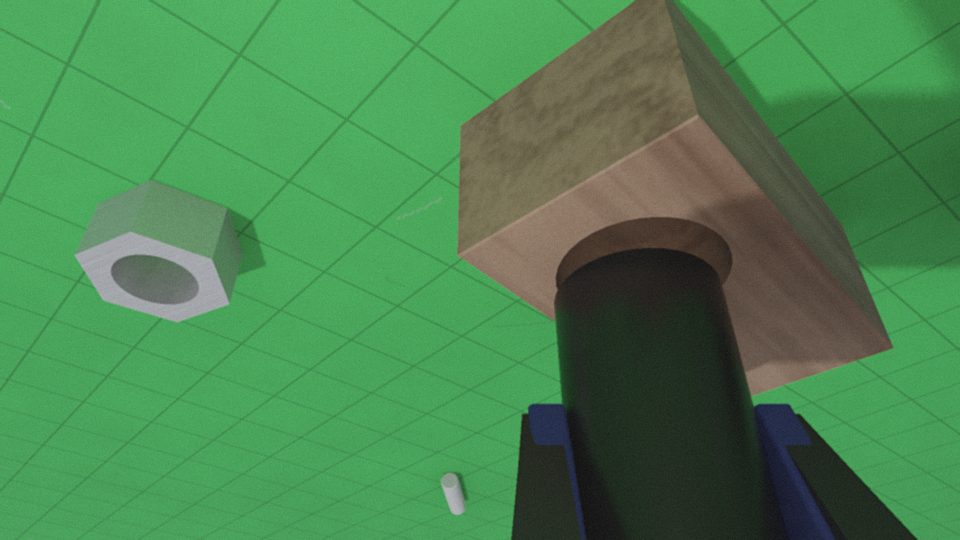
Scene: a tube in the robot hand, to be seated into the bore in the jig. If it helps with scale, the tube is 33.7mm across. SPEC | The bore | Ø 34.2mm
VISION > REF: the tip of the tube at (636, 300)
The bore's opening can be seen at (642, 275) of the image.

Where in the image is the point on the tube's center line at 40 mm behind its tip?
(668, 493)
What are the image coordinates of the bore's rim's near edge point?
(633, 219)
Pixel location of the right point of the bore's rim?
(732, 260)
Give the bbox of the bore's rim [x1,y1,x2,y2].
[555, 217, 732, 322]
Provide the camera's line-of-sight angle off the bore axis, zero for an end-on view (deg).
54 degrees
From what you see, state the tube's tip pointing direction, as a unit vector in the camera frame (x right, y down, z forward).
[0.00, -0.79, 0.61]
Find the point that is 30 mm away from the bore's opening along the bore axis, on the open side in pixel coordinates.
(667, 414)
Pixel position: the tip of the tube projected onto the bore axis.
(643, 279)
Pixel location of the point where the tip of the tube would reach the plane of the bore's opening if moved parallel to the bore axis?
(635, 296)
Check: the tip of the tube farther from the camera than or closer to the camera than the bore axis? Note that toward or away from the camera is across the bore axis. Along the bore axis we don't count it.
farther
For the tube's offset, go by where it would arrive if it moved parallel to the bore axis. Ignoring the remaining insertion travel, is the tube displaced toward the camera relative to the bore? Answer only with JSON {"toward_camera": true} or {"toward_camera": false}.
{"toward_camera": false}
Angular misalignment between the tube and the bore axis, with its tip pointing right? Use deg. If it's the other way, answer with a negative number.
0
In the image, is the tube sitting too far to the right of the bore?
No
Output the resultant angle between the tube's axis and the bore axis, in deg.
0 degrees
